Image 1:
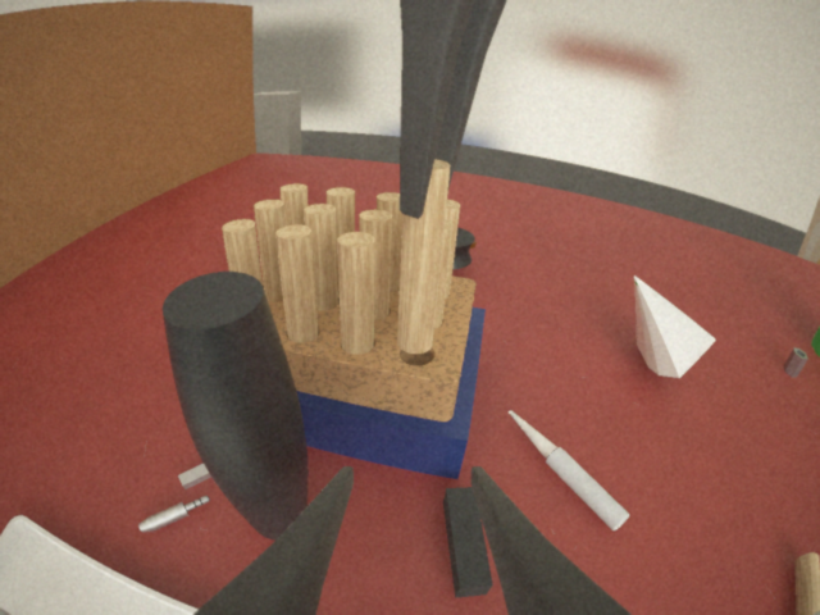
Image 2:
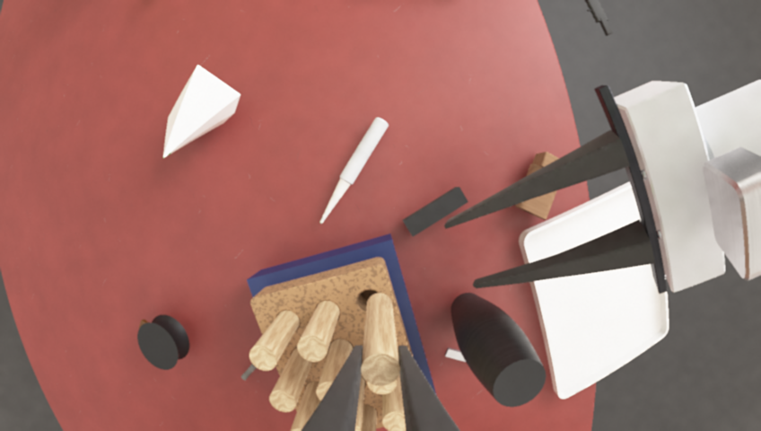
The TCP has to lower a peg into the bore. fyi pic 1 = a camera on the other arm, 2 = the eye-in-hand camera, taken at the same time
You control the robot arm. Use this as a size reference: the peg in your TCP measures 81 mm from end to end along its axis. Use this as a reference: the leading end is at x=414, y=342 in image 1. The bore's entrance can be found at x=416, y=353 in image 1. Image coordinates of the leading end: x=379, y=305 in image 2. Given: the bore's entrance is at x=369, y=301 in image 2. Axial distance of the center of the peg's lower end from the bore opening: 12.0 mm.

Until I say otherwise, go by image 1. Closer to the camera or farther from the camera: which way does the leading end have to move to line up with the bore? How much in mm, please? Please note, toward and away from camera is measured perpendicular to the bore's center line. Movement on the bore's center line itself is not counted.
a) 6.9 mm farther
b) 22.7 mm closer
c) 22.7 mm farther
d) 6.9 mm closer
a

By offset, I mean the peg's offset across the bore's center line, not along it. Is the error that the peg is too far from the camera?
No

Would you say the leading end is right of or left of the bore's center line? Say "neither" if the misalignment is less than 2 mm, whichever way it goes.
neither
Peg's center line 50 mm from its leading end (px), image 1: x=422, y=240
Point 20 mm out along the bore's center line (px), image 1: x=419, y=319
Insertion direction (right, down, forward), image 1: [-0.06, 0.83, 0.55]
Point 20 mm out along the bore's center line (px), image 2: x=368, y=312
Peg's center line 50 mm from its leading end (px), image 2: x=380, y=338
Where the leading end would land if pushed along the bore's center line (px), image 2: x=379, y=298
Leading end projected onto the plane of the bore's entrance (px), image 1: x=413, y=362

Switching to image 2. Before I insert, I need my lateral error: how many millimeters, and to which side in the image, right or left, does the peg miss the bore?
6.6 mm, right

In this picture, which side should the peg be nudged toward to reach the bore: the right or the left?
It should be nudged toward the left.
